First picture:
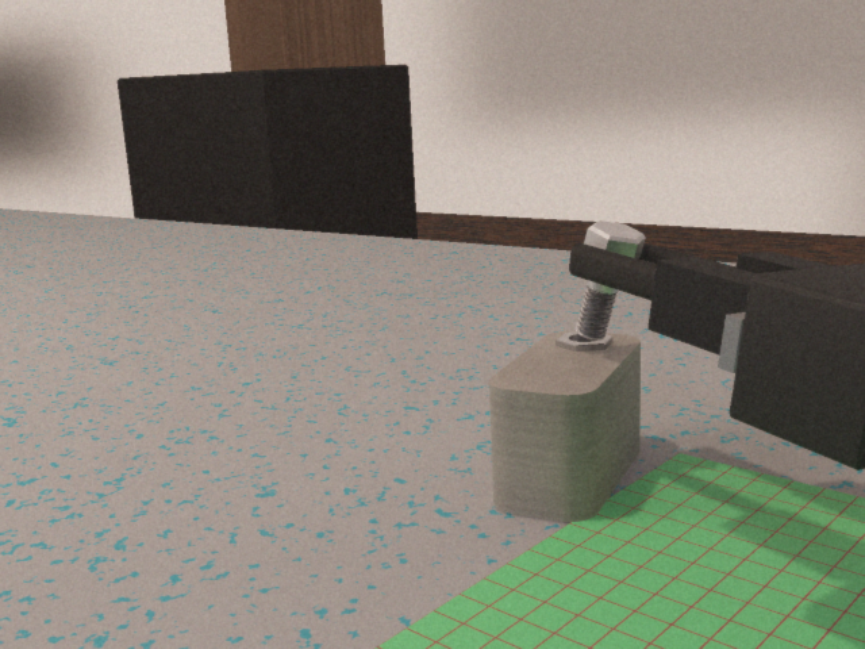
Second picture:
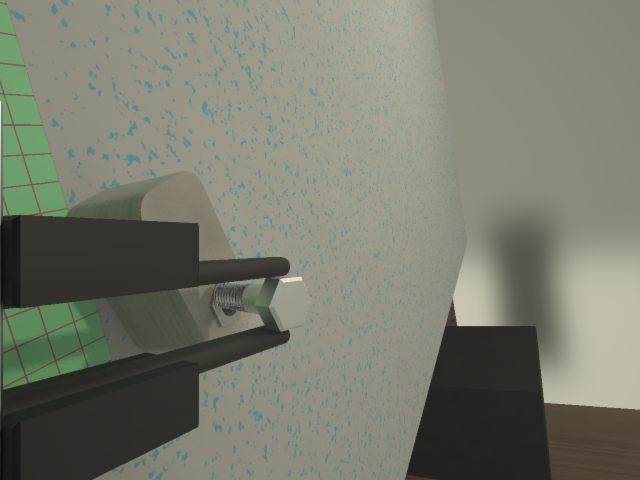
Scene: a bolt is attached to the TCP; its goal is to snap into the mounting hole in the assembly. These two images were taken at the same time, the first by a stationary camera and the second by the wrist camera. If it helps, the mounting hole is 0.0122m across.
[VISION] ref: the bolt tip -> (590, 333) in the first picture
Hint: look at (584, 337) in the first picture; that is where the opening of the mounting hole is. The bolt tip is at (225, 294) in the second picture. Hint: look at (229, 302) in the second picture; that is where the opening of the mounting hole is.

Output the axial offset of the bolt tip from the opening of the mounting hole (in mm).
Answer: 4.1 mm
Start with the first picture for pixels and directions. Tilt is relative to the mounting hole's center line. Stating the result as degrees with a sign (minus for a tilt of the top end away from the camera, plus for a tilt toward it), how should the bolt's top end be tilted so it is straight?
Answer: -8°
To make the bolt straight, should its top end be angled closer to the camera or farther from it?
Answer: It should be angled farther from the camera.
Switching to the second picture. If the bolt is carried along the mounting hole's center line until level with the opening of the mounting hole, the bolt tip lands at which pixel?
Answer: (217, 294)
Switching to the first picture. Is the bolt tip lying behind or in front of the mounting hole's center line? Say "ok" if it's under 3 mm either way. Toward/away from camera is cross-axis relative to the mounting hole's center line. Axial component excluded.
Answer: in front
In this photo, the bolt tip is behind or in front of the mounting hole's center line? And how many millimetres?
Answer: in front, 8.8 mm
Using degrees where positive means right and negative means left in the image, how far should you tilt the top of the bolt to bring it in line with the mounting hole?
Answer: -14°
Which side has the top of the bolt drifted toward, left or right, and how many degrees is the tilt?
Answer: Right, 14°
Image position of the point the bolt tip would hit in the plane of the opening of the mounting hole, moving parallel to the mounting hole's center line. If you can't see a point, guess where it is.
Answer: (590, 344)
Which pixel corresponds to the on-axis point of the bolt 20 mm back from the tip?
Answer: (603, 284)
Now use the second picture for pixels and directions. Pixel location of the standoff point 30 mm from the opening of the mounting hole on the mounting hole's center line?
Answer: (287, 300)
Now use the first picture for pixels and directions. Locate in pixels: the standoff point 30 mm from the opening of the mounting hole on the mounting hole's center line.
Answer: (583, 260)
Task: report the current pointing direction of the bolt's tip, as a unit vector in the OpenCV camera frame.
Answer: [-0.17, 0.90, 0.40]
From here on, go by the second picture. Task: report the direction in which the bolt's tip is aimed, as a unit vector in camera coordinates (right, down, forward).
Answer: [-0.74, 0.00, 0.67]
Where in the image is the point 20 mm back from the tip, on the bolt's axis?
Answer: (255, 298)
